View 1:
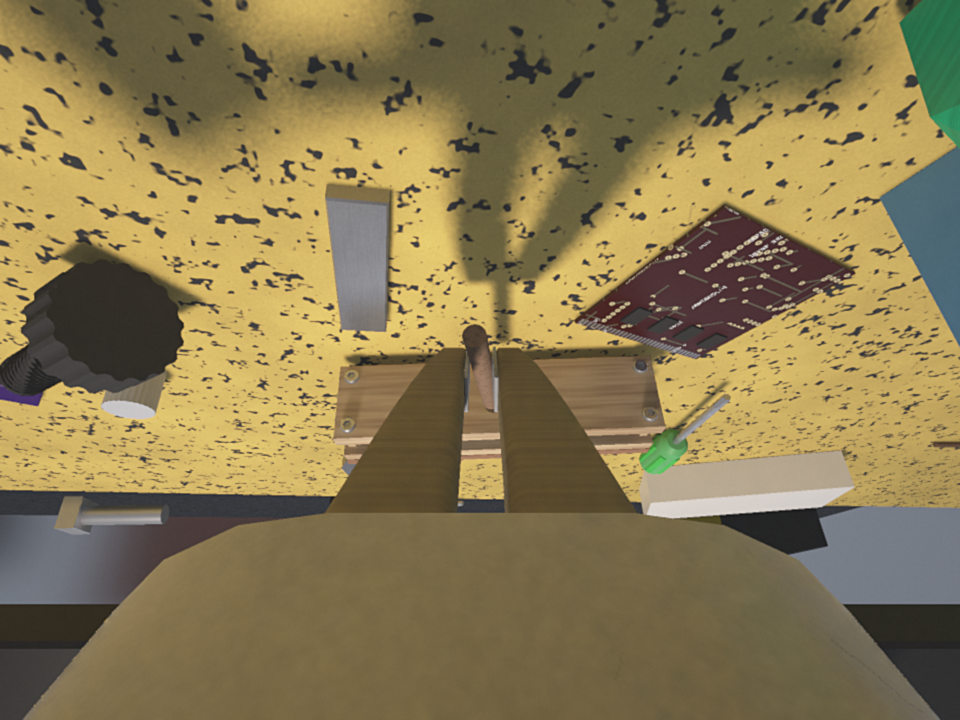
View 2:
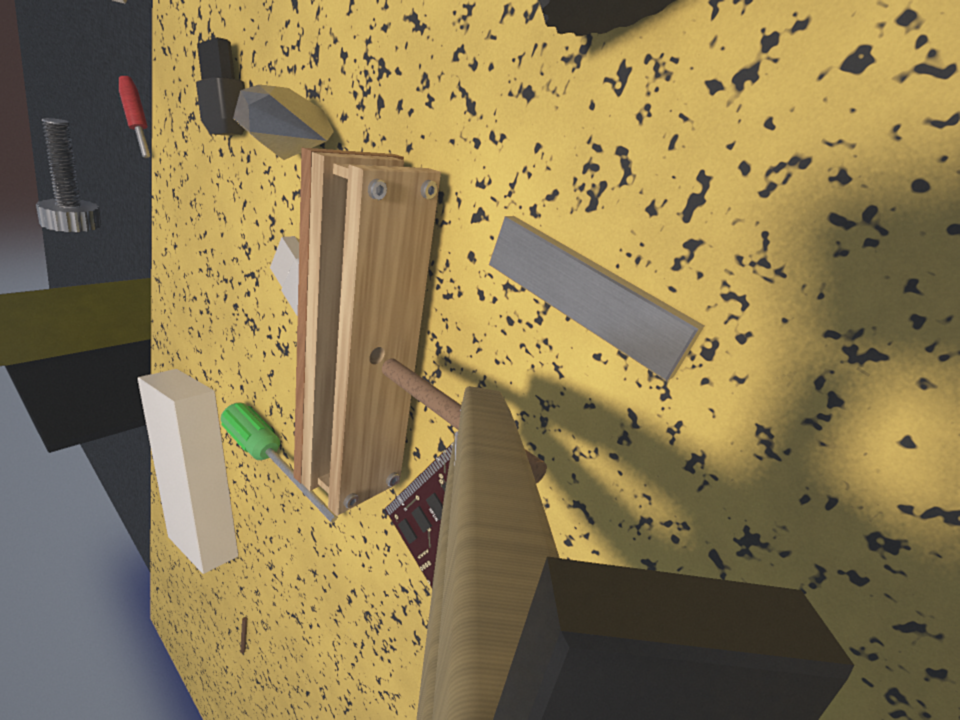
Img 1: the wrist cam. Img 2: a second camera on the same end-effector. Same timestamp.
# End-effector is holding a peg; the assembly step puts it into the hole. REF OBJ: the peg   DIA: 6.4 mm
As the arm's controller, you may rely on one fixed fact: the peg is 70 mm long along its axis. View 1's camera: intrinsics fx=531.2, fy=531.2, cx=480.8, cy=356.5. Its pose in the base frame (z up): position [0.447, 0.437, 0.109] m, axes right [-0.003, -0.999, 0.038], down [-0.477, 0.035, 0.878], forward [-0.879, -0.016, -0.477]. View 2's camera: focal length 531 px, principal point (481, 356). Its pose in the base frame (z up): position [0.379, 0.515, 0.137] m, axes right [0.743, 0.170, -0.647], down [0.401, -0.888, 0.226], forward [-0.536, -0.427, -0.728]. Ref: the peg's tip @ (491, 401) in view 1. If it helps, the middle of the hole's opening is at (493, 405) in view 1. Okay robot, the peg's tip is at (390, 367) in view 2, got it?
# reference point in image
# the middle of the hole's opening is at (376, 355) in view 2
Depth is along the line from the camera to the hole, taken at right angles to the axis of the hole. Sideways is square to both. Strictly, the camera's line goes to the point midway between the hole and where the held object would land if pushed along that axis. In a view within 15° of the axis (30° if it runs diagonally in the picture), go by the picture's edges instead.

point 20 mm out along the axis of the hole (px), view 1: (493, 383)
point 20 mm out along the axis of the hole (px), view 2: (415, 380)
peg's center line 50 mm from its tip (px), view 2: (486, 436)
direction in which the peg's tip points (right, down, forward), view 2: [-0.63, -0.36, 0.69]
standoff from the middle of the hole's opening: 10.3 mm
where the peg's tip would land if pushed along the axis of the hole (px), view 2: (370, 354)
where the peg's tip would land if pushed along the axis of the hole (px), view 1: (490, 411)
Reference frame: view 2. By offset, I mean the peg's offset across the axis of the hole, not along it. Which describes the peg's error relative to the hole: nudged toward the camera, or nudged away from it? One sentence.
It's nudged toward the camera.
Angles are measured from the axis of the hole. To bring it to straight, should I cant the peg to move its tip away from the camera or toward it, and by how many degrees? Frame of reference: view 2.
Tip toward the camera, 10.7°
